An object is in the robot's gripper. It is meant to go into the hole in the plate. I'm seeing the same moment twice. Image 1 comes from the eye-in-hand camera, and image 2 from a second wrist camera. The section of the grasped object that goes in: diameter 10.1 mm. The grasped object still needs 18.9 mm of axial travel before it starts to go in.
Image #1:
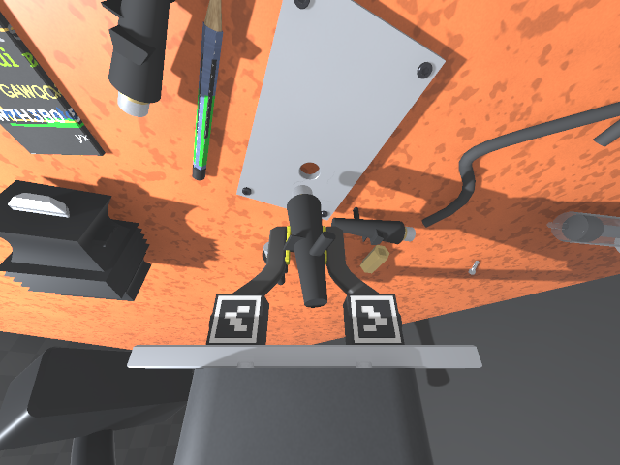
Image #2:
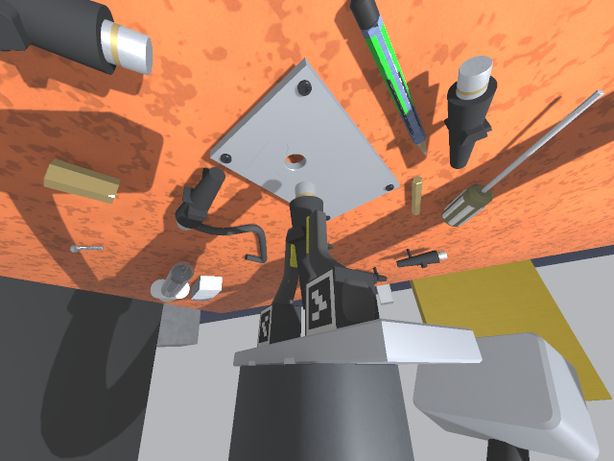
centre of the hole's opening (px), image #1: [309, 171]
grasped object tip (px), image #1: [302, 192]
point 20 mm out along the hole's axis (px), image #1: [309, 196]
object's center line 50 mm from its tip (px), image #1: [313, 285]
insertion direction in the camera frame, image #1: [0.00, -0.79, 0.62]
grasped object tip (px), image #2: [305, 186]
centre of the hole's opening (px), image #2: [295, 162]
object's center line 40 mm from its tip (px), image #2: [310, 267]
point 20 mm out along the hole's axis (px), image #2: [298, 192]
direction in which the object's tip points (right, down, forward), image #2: [-0.06, -0.93, 0.37]
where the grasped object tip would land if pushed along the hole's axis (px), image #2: [301, 158]
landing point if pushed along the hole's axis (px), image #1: [302, 169]

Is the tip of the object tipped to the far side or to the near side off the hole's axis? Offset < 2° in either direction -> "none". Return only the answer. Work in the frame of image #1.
none

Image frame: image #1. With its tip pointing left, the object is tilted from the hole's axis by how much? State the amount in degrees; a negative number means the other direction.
+6

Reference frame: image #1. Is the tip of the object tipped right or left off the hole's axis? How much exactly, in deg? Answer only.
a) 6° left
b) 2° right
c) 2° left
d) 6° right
a

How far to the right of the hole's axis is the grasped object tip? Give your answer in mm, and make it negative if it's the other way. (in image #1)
-3.9

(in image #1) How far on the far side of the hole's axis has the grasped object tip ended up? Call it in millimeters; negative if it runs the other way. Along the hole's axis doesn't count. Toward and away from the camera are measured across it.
-1.6

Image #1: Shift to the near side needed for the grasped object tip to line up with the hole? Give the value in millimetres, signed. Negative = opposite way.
-1.6
